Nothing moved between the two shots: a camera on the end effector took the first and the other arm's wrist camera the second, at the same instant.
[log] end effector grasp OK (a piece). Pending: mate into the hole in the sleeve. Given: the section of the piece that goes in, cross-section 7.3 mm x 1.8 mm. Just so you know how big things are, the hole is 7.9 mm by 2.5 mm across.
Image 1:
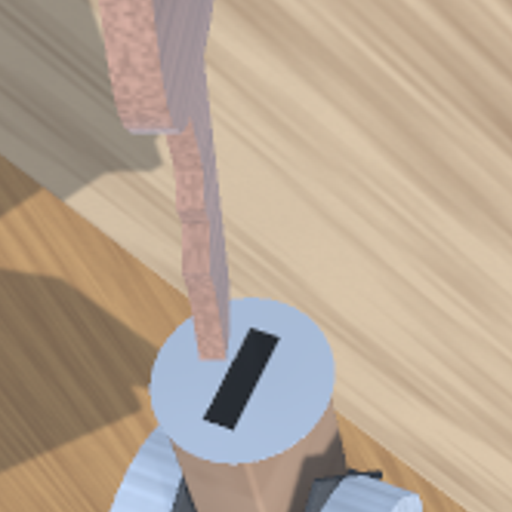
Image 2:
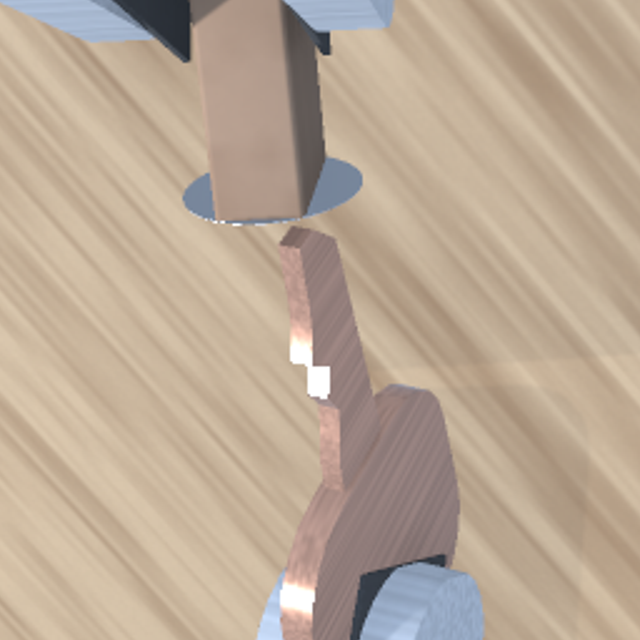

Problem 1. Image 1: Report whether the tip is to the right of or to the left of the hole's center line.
left

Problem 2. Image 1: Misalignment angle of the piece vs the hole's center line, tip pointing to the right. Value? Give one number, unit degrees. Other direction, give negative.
-8

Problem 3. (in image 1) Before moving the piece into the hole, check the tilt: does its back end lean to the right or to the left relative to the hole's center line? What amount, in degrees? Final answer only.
8° right

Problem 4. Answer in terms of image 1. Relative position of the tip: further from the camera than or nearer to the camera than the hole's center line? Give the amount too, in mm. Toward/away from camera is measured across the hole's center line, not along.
1 mm further

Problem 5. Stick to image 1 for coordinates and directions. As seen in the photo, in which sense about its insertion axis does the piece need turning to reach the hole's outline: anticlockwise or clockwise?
clockwise

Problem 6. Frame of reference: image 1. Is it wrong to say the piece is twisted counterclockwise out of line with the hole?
No

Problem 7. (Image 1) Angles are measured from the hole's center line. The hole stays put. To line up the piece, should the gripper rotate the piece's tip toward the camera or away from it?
Rotate the tip 15° away from the camera.

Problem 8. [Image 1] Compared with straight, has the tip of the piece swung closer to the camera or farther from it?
closer
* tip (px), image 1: (214, 348)
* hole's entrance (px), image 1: (242, 378)
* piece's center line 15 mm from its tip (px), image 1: (193, 178)
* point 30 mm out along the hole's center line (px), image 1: (165, 123)
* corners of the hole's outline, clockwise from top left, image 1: (250, 327), (281, 337), (234, 431), (202, 420)
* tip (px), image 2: (295, 237)
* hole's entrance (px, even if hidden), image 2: (273, 187)
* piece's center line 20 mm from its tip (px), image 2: (344, 423)
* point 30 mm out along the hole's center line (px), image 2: (310, 537)
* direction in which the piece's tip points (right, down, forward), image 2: [-0.14, -0.83, -0.54]
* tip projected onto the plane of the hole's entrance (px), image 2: (290, 188)
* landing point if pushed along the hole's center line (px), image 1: (223, 376)

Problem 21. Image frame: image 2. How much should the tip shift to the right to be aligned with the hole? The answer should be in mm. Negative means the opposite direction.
-1

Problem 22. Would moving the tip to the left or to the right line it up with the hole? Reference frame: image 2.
left
